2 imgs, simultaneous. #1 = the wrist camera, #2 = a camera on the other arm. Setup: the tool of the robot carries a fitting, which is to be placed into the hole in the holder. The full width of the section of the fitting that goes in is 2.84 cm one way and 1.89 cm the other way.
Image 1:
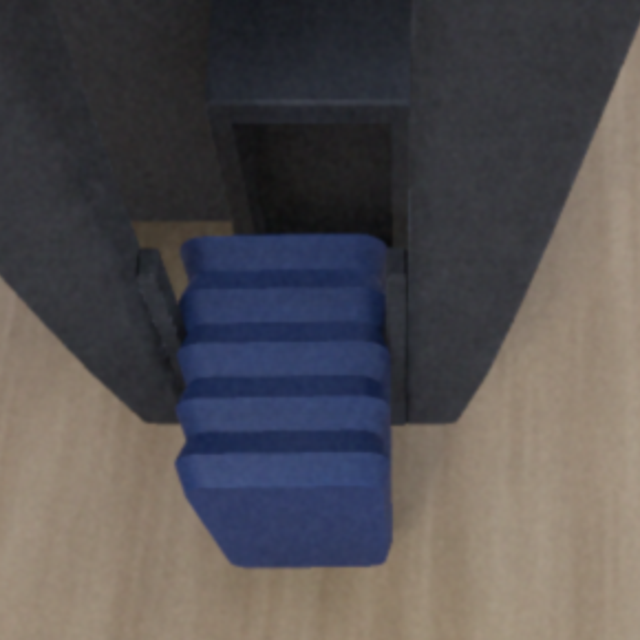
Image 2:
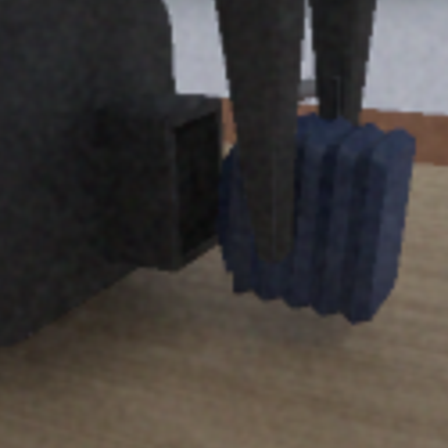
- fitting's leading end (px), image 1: (298, 268)
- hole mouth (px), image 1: (321, 210)
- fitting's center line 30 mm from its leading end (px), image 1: (297, 477)
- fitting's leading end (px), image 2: (228, 193)
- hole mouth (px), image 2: (199, 182)
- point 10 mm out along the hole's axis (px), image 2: (239, 186)
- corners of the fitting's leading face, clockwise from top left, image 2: (220, 164), (240, 154), (236, 218), (216, 232)
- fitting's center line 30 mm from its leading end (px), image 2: (358, 220)
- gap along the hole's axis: 9 mm
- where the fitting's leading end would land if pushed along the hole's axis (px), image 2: (193, 189)
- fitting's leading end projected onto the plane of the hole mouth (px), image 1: (299, 214)

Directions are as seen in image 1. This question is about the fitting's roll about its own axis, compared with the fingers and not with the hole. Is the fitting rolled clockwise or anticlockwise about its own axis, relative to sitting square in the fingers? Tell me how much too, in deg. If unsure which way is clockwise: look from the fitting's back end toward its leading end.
0 deg

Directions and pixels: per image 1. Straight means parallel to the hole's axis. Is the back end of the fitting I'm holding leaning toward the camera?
No.

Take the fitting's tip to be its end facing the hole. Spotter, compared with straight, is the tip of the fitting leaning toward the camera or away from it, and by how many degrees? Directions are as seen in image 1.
Toward the camera, 6°

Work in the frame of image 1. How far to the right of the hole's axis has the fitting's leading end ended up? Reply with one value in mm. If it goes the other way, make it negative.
-3

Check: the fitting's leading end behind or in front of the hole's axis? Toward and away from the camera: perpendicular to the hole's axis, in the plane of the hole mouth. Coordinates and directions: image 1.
behind

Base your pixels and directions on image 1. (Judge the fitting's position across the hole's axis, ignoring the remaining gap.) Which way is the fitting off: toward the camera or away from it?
Away from the camera, 1 mm.

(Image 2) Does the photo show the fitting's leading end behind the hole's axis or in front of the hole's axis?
in front
